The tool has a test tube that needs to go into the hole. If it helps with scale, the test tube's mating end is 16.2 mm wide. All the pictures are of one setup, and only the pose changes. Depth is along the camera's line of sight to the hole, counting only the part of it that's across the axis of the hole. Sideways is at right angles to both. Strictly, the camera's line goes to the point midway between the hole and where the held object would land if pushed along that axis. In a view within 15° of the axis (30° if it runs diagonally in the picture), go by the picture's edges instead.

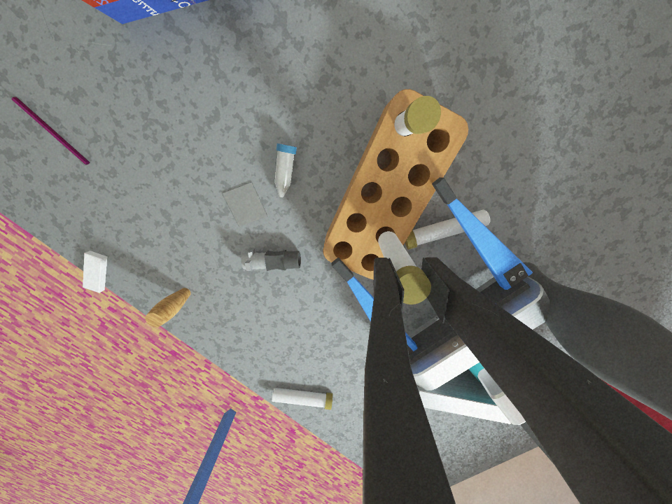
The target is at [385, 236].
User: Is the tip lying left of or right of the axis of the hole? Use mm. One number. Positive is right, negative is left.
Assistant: 0

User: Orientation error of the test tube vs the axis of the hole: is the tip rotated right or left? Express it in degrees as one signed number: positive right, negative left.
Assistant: 0.0

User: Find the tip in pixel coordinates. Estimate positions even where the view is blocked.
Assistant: [387, 240]

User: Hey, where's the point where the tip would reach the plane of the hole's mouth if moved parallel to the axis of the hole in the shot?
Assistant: [385, 236]

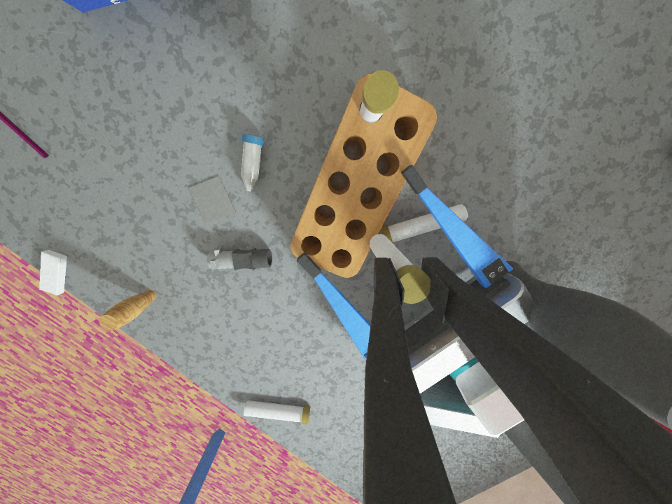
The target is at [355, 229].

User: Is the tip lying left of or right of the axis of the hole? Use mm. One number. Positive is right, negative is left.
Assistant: 14

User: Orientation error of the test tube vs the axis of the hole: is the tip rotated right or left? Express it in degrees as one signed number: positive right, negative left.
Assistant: -4.5

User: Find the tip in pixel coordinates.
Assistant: [378, 242]

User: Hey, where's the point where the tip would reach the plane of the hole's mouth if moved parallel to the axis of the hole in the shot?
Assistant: [378, 242]

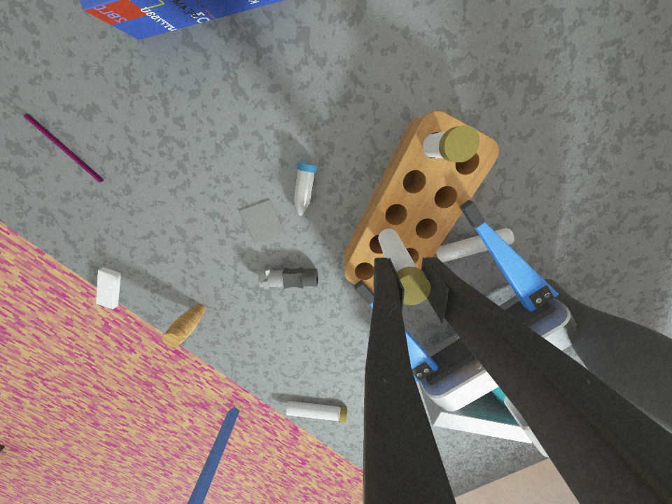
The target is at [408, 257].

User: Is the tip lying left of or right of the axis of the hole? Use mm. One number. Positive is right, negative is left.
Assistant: -7

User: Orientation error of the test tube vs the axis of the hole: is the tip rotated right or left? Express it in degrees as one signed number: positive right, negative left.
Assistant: 0.8

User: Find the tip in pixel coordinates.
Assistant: [387, 237]

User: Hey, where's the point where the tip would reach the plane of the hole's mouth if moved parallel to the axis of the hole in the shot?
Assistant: [387, 237]

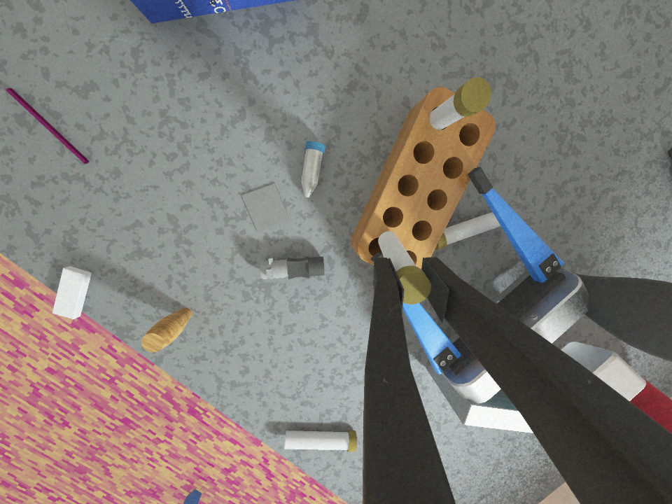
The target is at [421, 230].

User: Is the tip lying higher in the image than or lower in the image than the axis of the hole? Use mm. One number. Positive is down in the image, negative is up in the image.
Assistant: 18

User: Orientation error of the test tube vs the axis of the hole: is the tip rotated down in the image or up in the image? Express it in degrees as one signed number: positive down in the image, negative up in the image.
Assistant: -11.4

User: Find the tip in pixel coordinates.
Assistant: [387, 240]

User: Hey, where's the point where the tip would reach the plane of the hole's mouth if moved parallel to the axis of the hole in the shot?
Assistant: [386, 239]

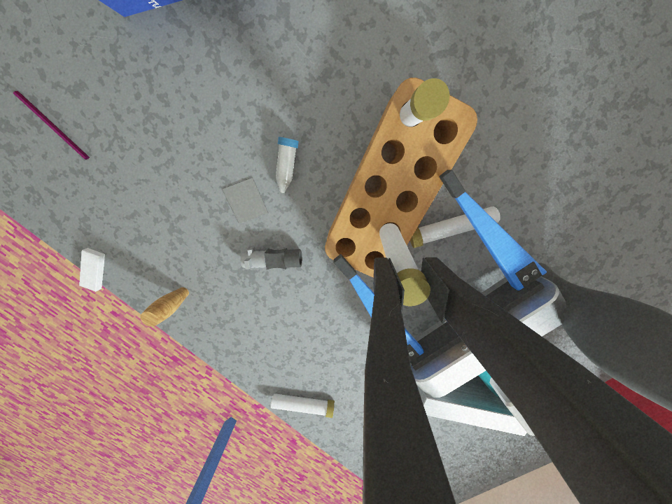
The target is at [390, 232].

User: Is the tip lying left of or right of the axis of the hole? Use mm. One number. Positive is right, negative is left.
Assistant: -1

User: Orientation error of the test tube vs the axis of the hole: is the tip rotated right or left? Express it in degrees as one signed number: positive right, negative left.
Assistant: 4.1

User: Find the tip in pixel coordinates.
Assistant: [388, 232]

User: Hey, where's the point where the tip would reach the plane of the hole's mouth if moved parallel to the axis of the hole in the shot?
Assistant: [388, 230]

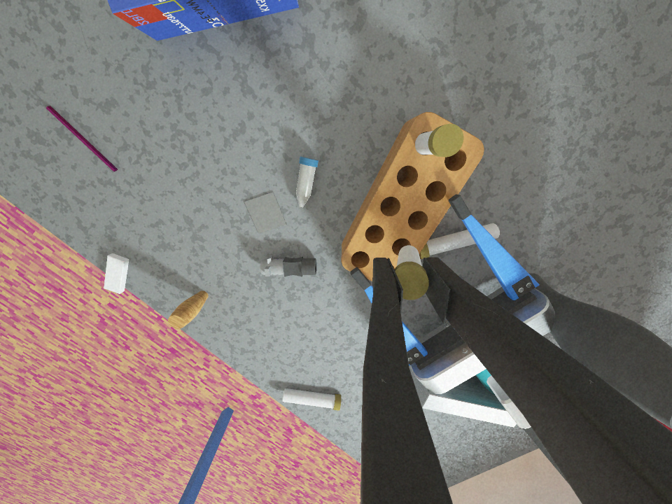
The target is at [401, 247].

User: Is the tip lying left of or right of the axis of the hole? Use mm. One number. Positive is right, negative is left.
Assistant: 1

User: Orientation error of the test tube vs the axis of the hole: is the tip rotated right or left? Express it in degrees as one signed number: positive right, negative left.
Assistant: 14.3

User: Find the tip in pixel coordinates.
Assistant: [408, 254]

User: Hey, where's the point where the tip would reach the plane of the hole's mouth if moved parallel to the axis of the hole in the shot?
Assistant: [402, 245]

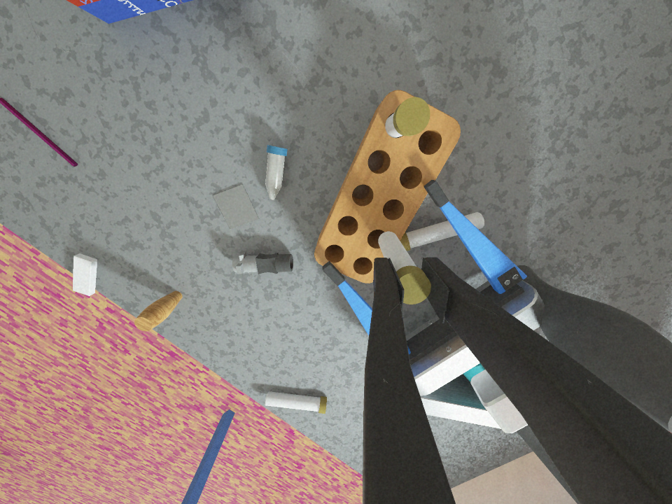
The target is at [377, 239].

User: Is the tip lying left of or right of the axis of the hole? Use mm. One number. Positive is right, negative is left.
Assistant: 7

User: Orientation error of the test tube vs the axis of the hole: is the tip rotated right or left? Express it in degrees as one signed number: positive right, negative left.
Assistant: 0.0

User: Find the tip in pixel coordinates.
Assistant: [387, 240]

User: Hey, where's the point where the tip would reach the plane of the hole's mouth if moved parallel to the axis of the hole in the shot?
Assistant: [386, 237]

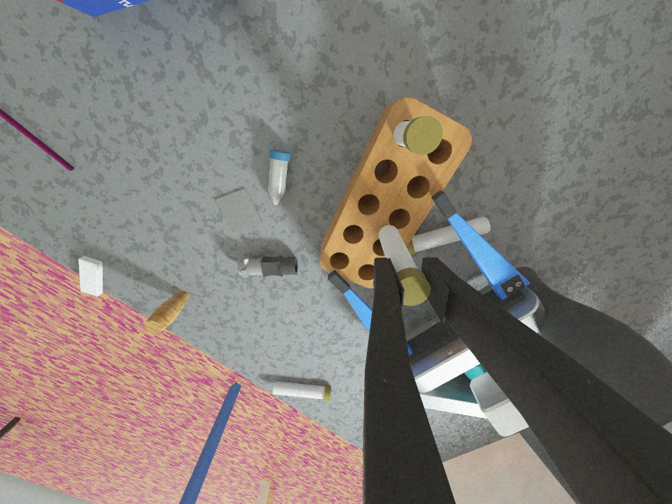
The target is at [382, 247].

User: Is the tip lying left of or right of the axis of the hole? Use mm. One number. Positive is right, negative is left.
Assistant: 8

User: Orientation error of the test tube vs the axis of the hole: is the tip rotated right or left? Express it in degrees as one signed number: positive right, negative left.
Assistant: 0.0

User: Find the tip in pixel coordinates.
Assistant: [388, 233]

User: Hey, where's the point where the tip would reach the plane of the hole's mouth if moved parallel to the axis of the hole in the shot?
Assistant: [387, 232]
